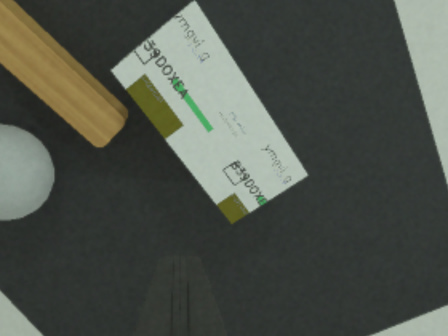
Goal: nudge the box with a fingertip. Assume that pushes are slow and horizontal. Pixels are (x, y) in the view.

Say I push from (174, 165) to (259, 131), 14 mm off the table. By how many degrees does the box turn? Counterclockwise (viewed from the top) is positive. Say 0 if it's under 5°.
42
